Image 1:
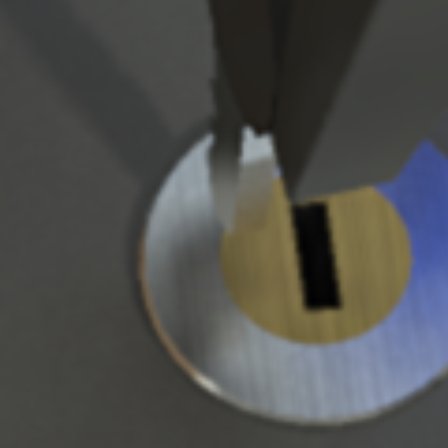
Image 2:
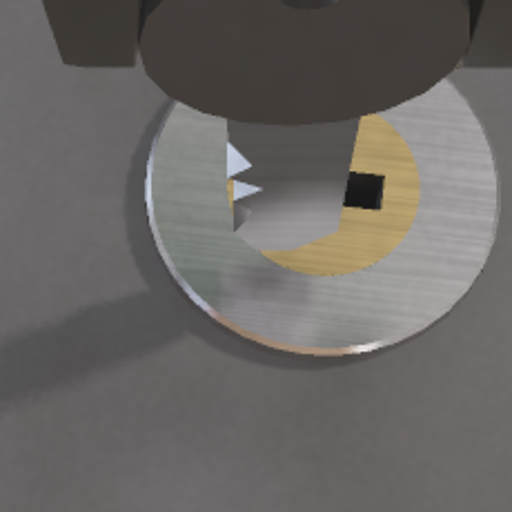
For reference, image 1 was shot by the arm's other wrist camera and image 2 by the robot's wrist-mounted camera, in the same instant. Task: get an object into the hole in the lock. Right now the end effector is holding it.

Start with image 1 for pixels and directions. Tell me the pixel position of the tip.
(231, 200)
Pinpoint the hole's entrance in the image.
(315, 256)
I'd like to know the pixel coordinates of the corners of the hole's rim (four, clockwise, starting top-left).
(288, 204), (326, 200), (343, 308), (304, 313)
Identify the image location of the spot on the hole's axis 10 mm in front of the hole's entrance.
(327, 198)
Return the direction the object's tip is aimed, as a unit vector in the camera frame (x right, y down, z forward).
[0.04, 0.30, 0.95]
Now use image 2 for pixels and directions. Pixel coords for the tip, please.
(274, 234)
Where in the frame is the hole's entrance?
(323, 186)
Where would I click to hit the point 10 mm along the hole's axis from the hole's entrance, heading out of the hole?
(339, 124)
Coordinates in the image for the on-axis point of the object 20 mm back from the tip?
(292, 97)
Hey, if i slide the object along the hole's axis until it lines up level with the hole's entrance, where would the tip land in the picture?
(269, 256)
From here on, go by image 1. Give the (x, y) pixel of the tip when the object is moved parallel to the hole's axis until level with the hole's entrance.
(228, 224)
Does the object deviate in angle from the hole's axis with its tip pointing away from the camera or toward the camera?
toward
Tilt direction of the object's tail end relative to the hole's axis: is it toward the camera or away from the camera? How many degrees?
2.1 deg away
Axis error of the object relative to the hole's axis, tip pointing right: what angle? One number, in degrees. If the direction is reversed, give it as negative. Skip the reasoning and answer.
-0.5
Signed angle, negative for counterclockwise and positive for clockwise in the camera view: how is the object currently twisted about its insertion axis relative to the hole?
-7.3°
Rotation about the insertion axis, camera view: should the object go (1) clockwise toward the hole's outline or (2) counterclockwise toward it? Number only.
1
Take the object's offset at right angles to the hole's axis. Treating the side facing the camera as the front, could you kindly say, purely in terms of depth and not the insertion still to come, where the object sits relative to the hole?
Behind it
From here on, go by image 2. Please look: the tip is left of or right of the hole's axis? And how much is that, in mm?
2.8 mm left
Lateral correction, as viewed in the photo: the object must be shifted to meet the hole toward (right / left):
Right
